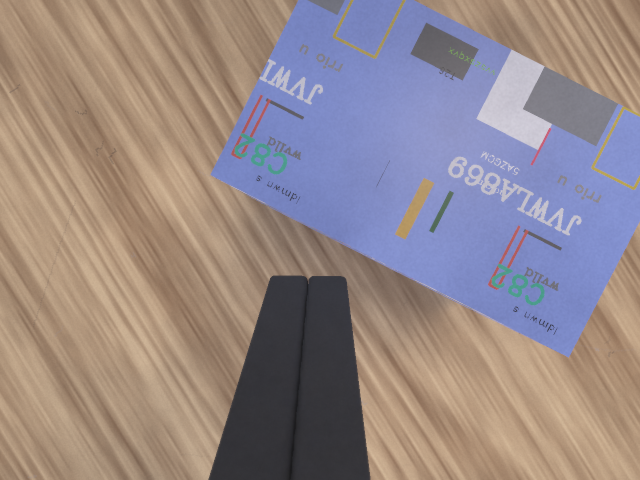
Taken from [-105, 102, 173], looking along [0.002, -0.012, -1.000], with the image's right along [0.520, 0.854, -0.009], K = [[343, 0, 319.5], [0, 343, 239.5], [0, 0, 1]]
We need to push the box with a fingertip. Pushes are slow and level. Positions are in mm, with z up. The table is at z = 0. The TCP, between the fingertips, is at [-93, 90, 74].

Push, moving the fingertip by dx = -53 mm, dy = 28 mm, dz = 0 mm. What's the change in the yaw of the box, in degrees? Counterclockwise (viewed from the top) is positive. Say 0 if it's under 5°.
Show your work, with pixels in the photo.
The push goes from [308, 293] to [297, 85].
In the photo, it goes mostly up.
The center of mass is at [408, 180]. Projected to the push's height, it's at [438, 160].
The push's line passes left of the center of mass.
Pushing up, left of the center of mass, turns it clockwise.
Answer: -34

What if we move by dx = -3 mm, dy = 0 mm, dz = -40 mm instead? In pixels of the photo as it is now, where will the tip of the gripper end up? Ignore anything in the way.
[308, 269]

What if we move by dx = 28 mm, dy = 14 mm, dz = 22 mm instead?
[421, 383]

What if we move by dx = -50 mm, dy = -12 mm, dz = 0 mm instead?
[182, 168]

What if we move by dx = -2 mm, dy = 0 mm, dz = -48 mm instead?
[309, 270]
